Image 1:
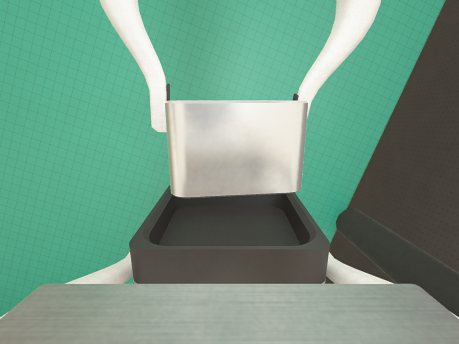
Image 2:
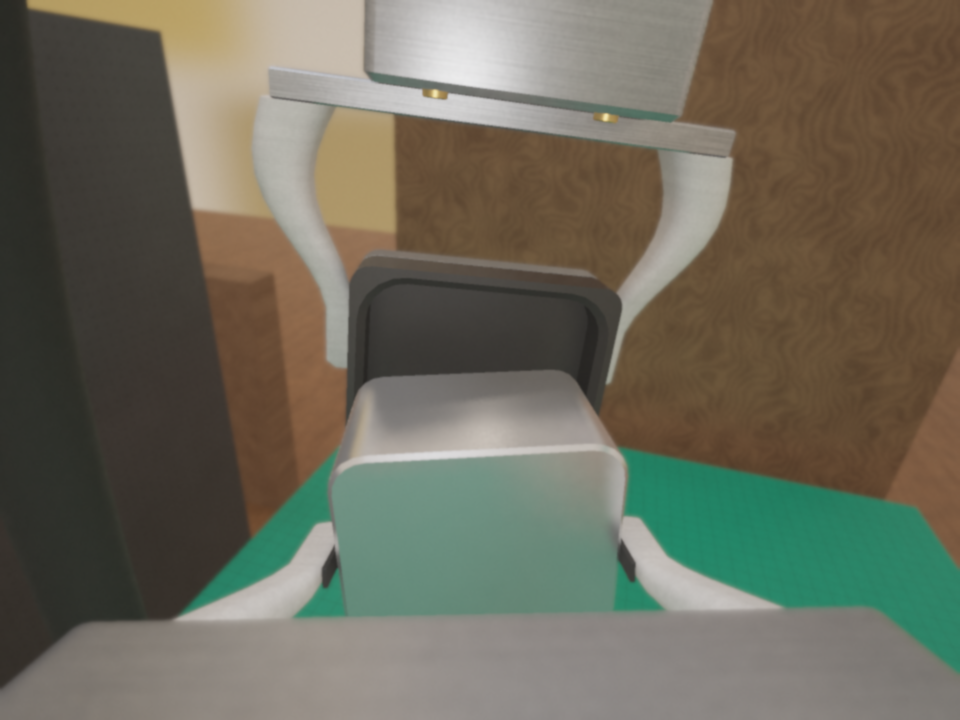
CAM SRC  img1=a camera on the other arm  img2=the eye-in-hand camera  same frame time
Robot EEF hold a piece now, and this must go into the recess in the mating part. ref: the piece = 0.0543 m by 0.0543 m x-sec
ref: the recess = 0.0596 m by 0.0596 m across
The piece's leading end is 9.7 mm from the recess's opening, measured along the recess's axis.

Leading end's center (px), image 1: (230,176)
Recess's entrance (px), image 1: (229,206)
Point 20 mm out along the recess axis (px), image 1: (229,163)
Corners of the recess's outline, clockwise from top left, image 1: (176,184), (282,184), (318,242), (140,242)
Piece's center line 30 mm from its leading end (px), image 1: (231,114)
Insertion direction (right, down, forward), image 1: [0.00, 0.96, 0.28]
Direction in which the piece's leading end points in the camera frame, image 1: [0.00, 0.96, 0.28]
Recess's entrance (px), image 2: (476,403)
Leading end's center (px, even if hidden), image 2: (470,469)
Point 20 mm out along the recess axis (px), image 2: (483,442)
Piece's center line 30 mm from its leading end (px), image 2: (479,552)
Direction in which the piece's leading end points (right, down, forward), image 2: [-0.08, -0.37, 0.93]
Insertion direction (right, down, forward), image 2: [-0.08, -0.37, 0.93]
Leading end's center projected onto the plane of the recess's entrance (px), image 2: (468,449)
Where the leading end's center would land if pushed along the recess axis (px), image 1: (230,195)
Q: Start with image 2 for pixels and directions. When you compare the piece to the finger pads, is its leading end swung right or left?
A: Left
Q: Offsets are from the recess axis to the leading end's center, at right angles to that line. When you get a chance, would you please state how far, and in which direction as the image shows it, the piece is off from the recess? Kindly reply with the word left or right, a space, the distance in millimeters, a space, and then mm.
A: left 4.0 mm
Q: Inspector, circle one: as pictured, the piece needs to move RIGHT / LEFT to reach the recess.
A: Right
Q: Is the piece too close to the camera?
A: No.
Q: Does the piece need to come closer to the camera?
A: Yes.
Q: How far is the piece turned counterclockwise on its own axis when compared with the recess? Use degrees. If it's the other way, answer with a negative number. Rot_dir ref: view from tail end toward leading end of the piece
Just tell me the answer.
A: 7
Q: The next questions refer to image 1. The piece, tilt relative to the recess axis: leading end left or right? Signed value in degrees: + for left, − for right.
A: 0
